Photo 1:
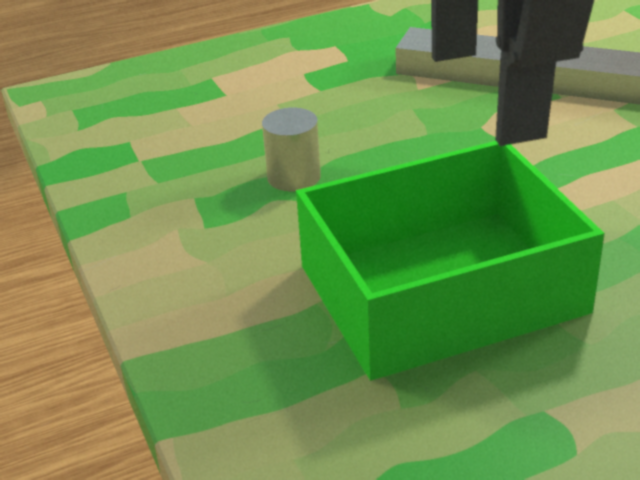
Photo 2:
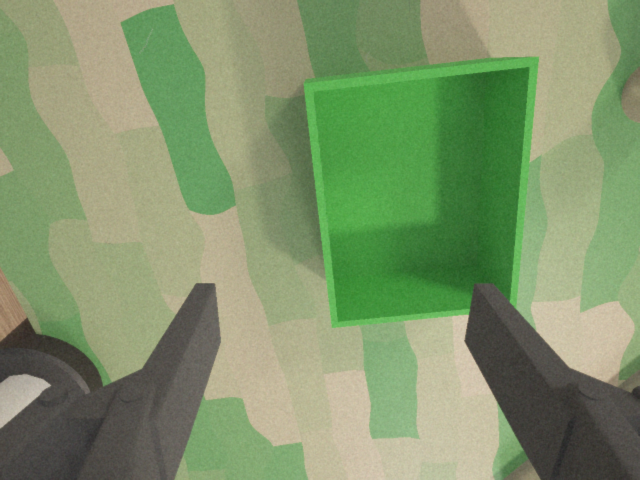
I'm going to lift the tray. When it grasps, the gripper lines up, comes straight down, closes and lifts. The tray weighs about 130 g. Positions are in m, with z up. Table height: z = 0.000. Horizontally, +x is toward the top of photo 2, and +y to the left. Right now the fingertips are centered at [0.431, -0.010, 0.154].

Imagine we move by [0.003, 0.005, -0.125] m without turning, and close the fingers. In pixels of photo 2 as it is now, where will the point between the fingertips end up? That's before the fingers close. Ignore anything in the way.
[322, 191]

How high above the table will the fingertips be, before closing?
0.029 m

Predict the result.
It's held firmly, and lifts cleanly.

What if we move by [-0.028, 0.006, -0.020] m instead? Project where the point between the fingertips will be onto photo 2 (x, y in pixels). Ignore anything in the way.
[324, 348]

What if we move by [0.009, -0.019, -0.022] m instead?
[392, 257]

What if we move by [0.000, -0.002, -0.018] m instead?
[345, 286]

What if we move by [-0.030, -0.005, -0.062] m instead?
[343, 294]
